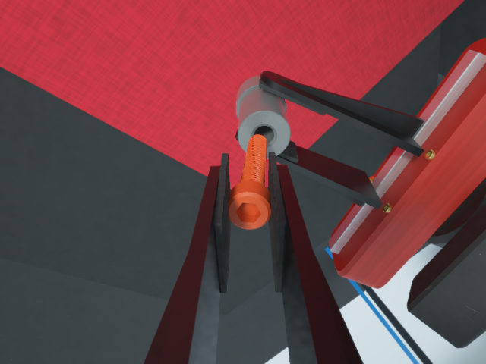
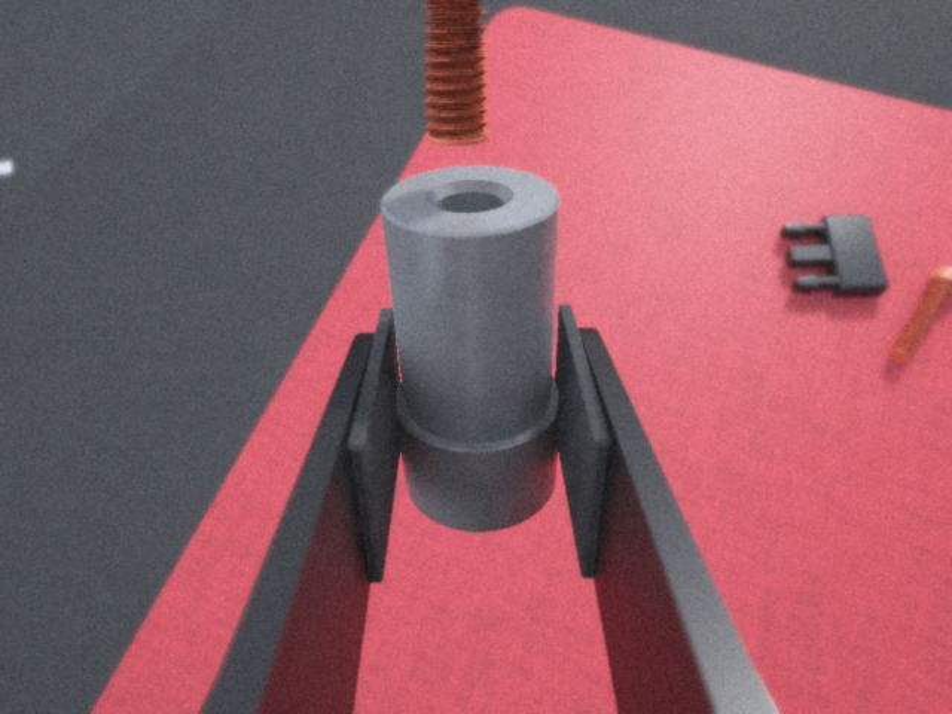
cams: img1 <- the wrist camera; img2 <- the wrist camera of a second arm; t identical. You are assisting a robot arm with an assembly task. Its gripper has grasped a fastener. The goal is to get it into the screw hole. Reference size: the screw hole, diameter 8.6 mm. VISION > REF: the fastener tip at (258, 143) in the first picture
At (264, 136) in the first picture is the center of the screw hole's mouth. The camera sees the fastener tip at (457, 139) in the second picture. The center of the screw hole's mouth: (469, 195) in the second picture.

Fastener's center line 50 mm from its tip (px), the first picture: (248, 210)
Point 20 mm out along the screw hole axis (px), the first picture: (266, 158)
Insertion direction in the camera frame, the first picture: [0.00, -0.53, 0.85]
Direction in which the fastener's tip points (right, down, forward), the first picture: [0.09, -0.48, 0.87]
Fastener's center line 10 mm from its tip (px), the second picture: (455, 50)
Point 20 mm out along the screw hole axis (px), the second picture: (463, 17)
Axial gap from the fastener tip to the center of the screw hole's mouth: 6.2 mm
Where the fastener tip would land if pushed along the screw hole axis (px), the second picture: (459, 188)
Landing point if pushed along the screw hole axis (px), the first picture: (257, 136)
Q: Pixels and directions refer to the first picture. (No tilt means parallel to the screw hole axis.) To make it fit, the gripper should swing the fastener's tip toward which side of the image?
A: Left
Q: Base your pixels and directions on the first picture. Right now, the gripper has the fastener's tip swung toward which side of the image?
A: Right
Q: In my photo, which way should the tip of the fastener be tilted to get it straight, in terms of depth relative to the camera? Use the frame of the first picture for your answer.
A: Toward the camera
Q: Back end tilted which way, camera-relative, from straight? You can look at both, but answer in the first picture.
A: Toward the camera.
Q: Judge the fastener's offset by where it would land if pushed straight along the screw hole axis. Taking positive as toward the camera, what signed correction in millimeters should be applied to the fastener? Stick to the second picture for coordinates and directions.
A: +2.5 mm
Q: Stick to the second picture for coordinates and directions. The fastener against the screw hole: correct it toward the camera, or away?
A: toward the camera
